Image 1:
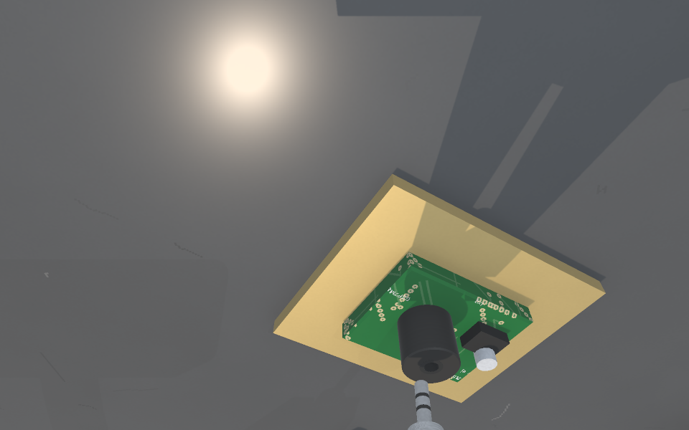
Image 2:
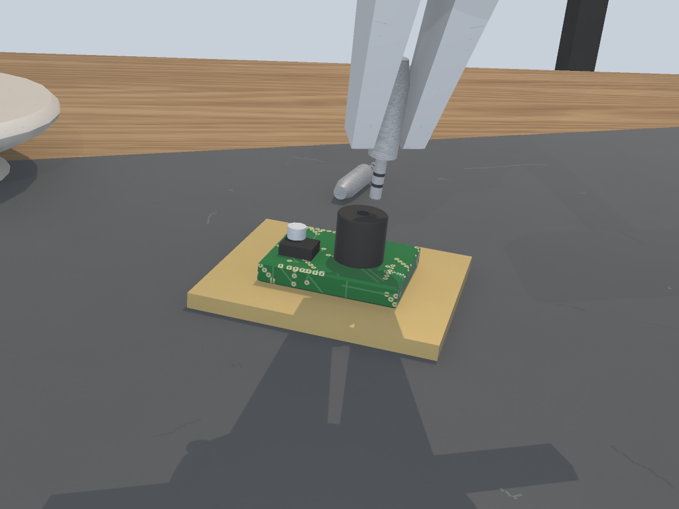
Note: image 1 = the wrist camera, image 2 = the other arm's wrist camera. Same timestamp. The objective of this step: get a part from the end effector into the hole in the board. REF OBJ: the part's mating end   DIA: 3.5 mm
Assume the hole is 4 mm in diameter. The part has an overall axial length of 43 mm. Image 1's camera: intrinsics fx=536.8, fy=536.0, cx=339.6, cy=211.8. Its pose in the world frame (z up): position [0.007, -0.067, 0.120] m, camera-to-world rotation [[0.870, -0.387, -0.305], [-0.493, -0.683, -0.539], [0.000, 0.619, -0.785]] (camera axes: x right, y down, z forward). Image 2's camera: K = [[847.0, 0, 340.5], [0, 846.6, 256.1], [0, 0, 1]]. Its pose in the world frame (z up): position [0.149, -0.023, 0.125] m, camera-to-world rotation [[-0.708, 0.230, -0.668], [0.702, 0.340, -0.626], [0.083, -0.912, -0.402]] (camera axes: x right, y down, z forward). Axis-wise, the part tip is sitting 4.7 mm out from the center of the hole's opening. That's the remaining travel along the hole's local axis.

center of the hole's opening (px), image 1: [431, 367]
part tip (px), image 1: [420, 382]
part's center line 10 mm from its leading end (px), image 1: [424, 416]
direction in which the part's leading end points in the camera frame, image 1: [0.05, -0.58, 0.82]
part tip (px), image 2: [374, 198]
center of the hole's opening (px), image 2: [363, 213]
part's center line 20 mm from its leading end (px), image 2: [385, 136]
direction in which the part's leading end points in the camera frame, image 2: [-0.14, 0.89, 0.43]
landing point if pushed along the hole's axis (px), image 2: [373, 213]
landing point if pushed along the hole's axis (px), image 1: [418, 367]
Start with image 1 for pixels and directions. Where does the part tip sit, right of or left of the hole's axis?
left
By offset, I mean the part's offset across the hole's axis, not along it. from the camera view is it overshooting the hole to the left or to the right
to the left
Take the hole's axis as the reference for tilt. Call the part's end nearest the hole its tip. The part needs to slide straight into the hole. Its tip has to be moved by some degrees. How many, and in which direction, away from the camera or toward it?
3.4 degrees, toward the camera.
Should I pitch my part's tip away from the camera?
No.
